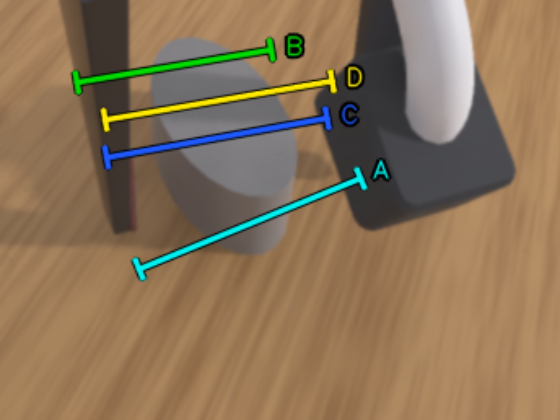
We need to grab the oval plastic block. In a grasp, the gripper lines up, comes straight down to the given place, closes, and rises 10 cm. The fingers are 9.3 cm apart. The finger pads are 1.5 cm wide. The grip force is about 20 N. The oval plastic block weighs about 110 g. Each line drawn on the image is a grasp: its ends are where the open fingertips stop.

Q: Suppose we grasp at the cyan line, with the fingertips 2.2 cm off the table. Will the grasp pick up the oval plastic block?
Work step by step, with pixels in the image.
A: Open fingertips: [139, 269] and [360, 178]
Way in: clear.
The fingers overlap it by 1.0 cm from their tips.
They meet a corner or a slope.
That's too steep for friction to hold.
Answer: No.
